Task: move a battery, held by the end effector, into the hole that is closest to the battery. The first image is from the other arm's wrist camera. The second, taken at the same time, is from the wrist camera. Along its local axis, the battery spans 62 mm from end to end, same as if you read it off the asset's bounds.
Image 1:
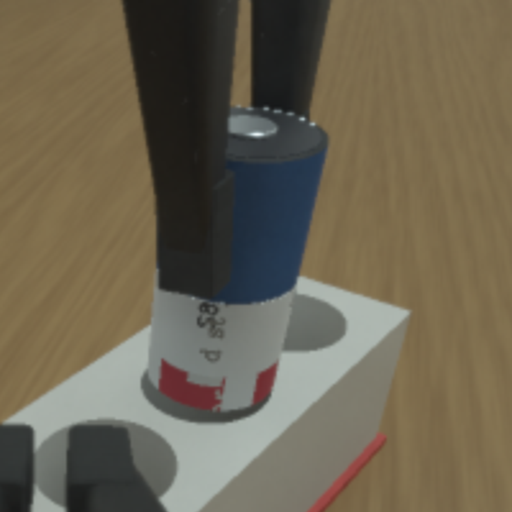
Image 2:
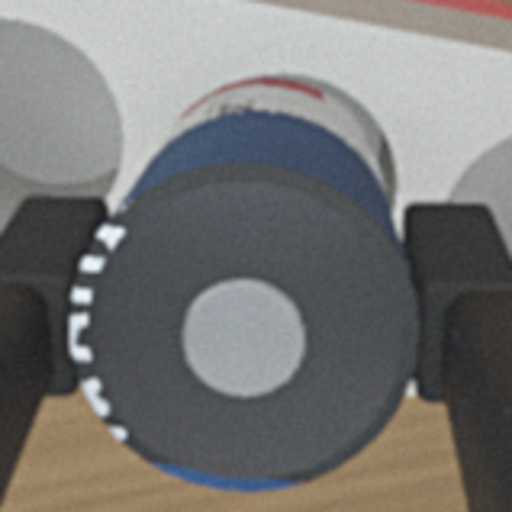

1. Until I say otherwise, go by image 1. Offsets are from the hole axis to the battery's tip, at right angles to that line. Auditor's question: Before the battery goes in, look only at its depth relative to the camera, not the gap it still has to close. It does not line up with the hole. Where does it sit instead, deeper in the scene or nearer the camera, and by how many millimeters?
Deeper in the scene, 2 mm
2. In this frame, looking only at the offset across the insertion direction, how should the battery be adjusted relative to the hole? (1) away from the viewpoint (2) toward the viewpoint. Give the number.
2
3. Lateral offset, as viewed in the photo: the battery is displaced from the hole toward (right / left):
Right
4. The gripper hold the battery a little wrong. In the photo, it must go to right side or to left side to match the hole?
Left side
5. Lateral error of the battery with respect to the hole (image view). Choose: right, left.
Right
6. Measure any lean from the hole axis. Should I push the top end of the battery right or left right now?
Left
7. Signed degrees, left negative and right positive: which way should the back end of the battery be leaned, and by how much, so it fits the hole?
-3°
